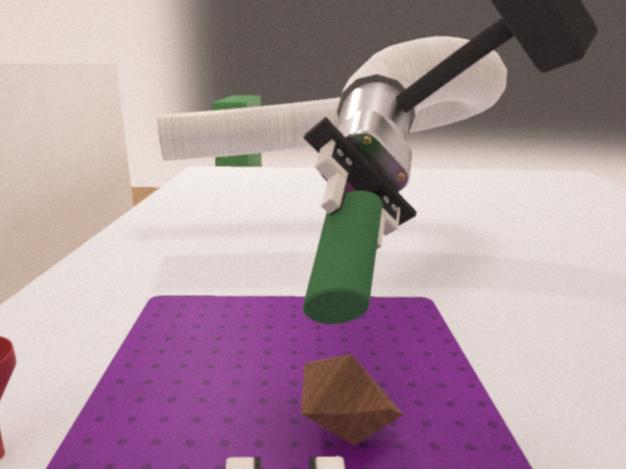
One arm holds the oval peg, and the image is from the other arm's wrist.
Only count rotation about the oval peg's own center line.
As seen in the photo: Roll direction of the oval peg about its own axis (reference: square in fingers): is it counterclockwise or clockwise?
Clockwise
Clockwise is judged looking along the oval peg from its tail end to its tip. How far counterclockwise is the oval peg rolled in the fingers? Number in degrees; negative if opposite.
11
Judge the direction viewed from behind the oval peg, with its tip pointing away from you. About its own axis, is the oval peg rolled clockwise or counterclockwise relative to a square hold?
Counterclockwise
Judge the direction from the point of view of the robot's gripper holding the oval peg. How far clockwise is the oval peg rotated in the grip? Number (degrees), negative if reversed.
-11
